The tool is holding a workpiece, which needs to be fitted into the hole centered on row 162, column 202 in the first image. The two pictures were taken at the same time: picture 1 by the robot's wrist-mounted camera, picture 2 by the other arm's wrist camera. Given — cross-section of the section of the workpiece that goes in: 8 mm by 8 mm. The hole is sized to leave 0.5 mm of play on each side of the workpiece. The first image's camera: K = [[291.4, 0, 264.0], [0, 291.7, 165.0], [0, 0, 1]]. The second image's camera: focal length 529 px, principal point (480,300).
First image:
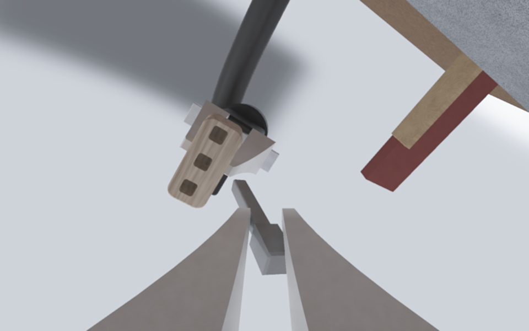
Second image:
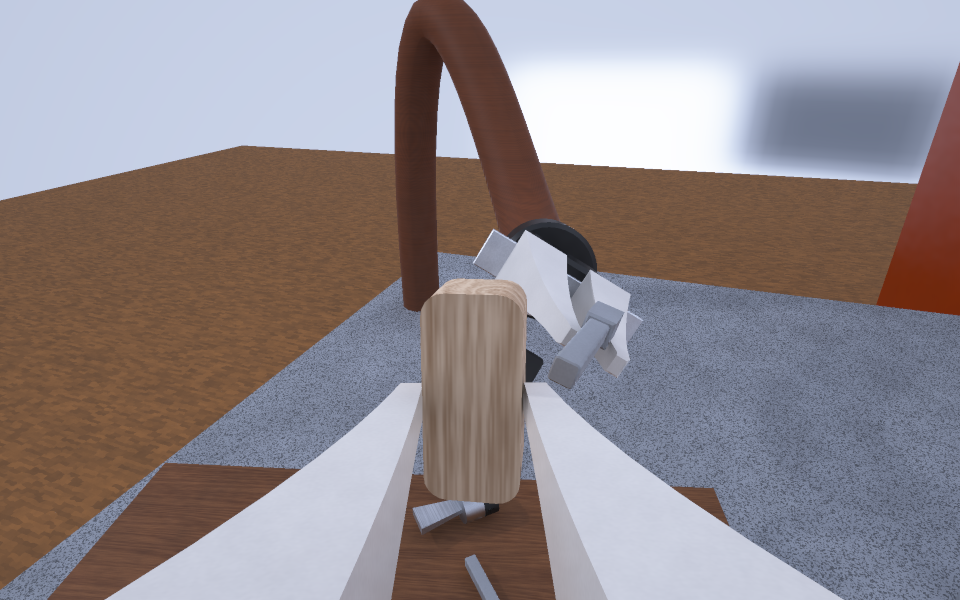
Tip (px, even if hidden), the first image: (238,185)
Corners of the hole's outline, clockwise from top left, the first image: (199,151), (213,159), (206,172), (192,164)
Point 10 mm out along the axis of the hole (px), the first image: (200,167)
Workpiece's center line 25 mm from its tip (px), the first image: (249,207)
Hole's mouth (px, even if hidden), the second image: (476,376)
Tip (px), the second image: (563,373)
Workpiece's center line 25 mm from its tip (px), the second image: (582,348)
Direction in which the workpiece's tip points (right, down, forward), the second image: [-0.39, 0.20, -0.90]
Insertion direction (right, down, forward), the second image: [-0.13, 0.22, -0.97]
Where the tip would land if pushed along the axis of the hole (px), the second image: (563,375)
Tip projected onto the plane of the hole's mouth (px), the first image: (238,184)

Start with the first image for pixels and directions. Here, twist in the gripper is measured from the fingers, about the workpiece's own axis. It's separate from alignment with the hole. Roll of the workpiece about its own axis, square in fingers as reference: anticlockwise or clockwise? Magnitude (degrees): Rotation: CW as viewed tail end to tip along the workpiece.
Clockwise, 14°

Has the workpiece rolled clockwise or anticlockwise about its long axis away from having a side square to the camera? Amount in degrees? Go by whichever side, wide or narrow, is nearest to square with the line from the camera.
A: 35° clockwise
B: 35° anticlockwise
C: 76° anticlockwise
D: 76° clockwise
A

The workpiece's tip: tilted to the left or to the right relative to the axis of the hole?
Left

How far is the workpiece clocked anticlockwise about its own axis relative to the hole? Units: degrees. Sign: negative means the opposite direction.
19

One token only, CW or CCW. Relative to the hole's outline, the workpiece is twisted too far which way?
CCW

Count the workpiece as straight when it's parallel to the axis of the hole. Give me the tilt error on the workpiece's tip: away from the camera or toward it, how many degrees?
Toward the camera, 5°

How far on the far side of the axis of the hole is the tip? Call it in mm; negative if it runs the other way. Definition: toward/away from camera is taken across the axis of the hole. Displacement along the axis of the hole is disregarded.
9.2

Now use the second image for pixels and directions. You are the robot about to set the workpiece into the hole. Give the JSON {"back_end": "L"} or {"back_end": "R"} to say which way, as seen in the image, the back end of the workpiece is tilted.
{"back_end": "R"}

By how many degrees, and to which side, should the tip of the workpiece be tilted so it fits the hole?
16° to the right
